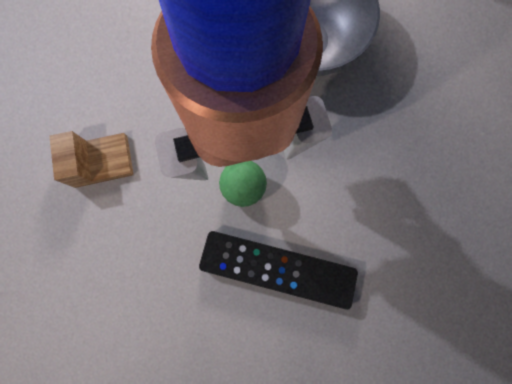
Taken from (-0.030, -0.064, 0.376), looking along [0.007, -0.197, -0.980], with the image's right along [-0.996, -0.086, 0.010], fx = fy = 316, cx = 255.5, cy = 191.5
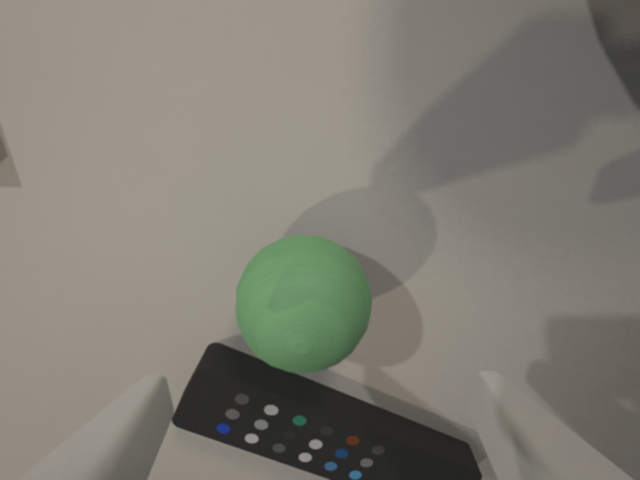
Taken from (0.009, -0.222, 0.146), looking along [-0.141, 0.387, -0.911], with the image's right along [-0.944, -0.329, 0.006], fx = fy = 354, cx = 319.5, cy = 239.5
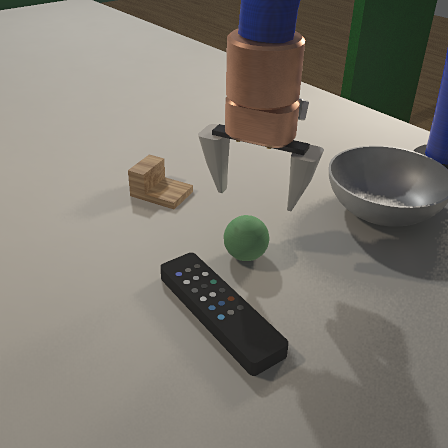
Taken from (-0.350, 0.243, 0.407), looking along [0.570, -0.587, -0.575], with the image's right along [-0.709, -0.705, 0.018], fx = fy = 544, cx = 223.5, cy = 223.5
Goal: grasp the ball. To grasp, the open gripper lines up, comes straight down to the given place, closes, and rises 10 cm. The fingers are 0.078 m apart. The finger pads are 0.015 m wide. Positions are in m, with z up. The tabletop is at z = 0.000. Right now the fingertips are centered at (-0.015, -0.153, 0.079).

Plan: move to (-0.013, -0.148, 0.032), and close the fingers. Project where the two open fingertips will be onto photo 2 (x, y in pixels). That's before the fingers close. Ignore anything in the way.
(208, 302) and (411, 300)

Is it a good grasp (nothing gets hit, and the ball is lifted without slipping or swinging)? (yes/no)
yes
